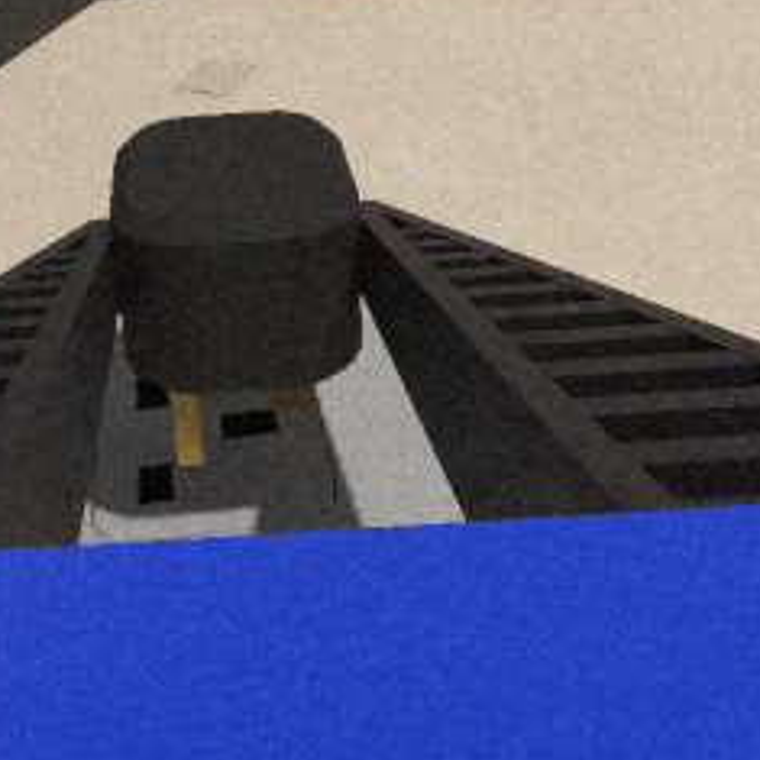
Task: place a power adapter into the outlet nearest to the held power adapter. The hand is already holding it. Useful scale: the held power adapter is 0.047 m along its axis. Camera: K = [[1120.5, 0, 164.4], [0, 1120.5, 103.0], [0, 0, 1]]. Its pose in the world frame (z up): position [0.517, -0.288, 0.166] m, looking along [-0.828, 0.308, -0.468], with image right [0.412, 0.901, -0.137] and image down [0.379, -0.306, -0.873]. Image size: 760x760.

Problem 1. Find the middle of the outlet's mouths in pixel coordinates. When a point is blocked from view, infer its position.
(206, 429)
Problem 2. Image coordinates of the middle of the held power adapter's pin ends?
(245, 407)
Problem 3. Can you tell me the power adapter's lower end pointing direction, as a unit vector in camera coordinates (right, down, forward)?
[0.08, 0.92, 0.38]
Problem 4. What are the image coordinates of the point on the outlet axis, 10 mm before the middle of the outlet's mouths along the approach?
(200, 386)
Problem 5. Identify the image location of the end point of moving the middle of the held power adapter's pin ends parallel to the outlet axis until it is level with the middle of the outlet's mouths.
(250, 441)
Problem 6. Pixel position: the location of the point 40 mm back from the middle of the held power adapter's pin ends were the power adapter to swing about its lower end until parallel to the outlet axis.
(218, 213)
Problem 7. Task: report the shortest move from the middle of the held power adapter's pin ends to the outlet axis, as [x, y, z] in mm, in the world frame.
[-6.7, -5.1, 0.0]
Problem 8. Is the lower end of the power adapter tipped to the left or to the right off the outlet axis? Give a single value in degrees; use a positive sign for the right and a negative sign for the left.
-4
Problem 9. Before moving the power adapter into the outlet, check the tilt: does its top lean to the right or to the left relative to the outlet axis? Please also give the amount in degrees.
Right, 4°
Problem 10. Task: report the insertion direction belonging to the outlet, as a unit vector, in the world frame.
[0.00, 0.00, -1.00]
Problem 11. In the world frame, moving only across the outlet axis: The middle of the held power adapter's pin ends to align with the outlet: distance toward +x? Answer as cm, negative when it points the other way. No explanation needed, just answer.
-0.7
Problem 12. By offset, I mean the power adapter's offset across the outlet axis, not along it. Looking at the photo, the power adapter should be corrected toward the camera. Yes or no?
No
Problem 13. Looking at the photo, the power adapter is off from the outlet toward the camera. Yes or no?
Yes
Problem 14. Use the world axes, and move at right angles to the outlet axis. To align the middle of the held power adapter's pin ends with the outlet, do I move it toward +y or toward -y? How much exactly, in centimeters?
-y, 0.5 cm
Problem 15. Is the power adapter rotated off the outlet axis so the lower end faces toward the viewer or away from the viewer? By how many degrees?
Toward, 6°
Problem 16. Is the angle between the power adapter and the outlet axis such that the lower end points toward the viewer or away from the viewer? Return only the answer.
Toward
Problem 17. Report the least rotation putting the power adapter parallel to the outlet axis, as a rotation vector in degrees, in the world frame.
[5, 4, 0]
